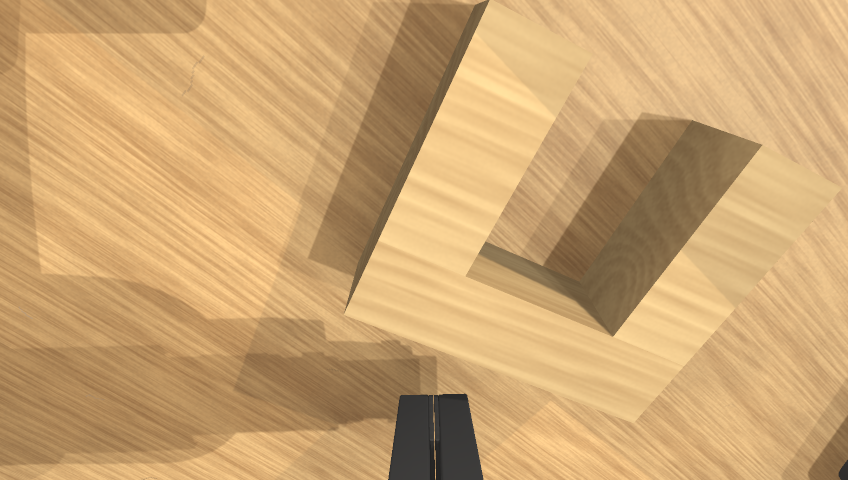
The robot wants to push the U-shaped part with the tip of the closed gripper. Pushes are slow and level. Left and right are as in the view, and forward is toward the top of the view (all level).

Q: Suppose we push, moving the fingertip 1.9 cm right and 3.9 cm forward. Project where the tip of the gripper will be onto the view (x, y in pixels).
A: (517, 301)

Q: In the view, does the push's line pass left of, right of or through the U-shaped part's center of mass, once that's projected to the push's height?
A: Through it

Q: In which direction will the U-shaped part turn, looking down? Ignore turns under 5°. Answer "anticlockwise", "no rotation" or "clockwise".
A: no rotation

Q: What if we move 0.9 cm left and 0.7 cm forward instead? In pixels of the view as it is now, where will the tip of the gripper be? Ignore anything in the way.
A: (401, 406)
